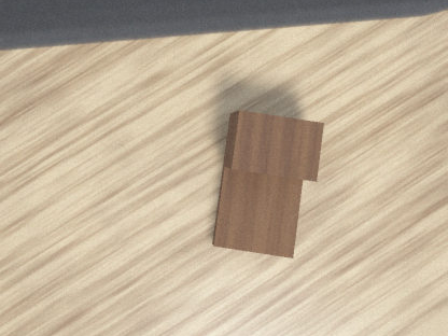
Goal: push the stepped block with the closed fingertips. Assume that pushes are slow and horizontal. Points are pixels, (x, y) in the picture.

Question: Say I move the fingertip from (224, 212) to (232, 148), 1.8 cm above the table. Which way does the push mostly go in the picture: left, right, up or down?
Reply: up

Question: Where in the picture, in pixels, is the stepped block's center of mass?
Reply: (267, 162)

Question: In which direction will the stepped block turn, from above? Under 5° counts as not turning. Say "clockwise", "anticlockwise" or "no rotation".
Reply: clockwise
